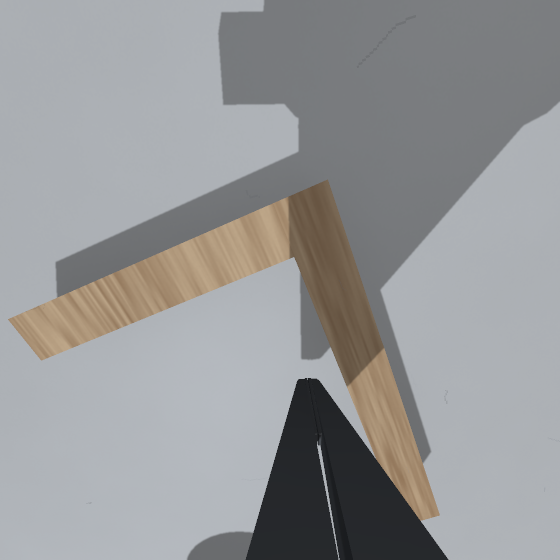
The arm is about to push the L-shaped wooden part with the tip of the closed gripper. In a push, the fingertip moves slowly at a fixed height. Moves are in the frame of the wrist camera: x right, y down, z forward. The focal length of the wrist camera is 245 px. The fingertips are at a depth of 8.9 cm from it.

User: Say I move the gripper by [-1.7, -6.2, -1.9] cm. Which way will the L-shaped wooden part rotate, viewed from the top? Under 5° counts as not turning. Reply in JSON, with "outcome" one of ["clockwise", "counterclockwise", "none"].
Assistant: {"outcome": "none"}

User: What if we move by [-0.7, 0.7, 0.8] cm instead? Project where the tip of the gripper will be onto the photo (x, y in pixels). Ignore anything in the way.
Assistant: [288, 391]

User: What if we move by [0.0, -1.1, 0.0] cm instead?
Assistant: [307, 352]

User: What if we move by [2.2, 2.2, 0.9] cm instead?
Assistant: [361, 429]
